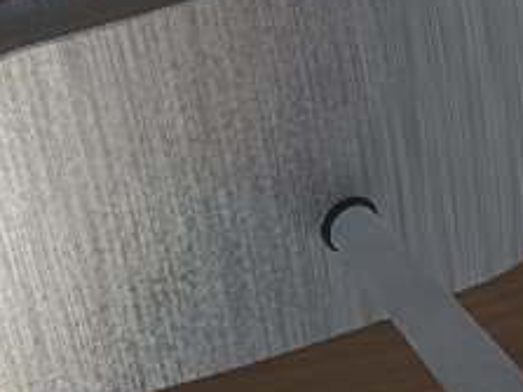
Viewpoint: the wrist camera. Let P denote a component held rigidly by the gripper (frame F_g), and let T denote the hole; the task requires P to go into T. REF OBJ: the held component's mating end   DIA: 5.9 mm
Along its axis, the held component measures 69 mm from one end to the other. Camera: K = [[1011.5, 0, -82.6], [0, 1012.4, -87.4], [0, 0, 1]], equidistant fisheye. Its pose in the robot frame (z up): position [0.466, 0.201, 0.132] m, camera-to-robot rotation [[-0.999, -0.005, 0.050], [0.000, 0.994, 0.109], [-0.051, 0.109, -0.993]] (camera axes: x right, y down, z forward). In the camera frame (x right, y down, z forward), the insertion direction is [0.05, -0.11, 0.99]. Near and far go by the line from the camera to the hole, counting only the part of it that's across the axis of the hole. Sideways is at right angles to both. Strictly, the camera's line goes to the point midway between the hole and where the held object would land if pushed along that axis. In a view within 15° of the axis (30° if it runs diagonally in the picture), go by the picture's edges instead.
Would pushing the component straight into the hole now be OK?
Yes. It's lined up and straight, so slide it straight in.
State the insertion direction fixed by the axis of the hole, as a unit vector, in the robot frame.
[0.00, 0.00, -1.00]
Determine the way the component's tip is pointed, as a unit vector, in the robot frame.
[0.00, 0.00, -1.00]
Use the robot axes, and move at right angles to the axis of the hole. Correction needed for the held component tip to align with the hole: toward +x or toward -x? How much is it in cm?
0.00 cm
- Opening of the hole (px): (350, 225)
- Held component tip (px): (354, 229)
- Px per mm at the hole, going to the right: 8.9
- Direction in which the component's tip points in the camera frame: [0.05, -0.11, 0.99]
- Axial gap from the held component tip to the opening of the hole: 0.13 cm
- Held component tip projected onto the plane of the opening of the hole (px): (350, 225)
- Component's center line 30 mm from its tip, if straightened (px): (467, 362)
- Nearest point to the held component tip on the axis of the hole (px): (354, 229)
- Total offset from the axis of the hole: 0.00 cm
